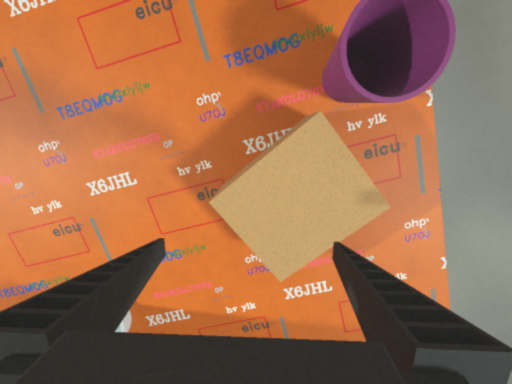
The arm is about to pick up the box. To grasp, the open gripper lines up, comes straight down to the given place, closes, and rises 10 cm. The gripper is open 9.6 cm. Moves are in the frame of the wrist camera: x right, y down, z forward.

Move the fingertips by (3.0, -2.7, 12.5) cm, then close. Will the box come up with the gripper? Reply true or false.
false
